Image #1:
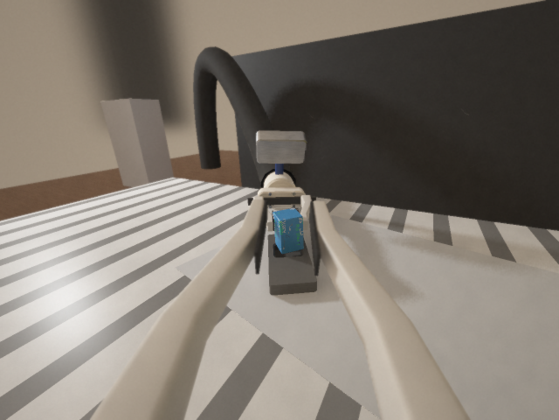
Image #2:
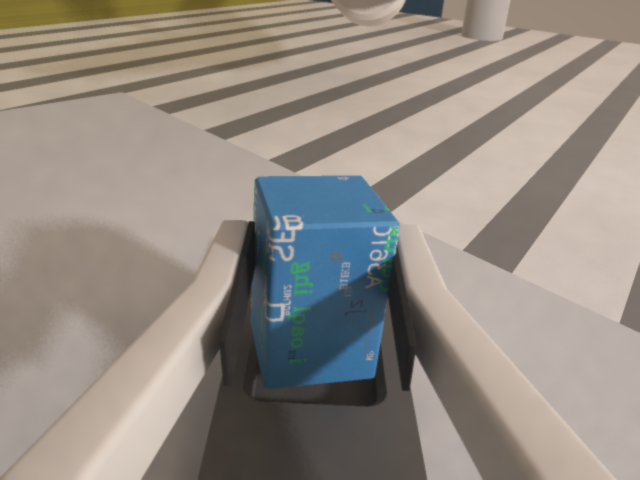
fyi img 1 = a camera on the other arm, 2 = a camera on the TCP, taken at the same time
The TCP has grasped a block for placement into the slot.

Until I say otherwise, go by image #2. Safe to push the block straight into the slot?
Not yet. Tilt the block's top 2.1° nearer to the camera, pivoting on its bottom. Turn it 13.9° clockwise, as seen from its top. Move the block 1.7 mm to the right and 1.6 mm further from the camera. Then push it straight in.

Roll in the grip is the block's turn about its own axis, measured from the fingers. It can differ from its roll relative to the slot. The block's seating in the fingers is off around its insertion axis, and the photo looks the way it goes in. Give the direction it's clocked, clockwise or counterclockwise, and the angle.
counterclockwise, 14.1°

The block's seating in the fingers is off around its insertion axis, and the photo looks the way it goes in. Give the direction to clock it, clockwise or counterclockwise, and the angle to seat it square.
clockwise, 14.1°
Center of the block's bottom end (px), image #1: (289,246)
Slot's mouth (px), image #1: (287,249)
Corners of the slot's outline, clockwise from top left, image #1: (274,243), (299,242), (302,255), (275,257)
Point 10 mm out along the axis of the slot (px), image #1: (287,241)
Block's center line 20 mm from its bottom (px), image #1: (288,230)
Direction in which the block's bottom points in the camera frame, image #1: [0.05, 0.92, 0.39]
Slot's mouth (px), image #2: (316,353)
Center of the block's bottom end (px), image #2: (309,348)
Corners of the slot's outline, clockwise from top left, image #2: (263,314), (370,319), (379,400), (249,394)
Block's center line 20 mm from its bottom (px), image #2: (315,277)
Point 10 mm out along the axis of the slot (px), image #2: (318,321)
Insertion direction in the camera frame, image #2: [-0.05, 0.87, 0.50]
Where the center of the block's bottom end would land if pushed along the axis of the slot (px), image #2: (308,357)
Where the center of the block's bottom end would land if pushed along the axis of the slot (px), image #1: (289,248)

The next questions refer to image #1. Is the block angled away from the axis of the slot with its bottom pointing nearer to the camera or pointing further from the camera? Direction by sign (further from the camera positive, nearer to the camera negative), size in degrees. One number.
+2.2
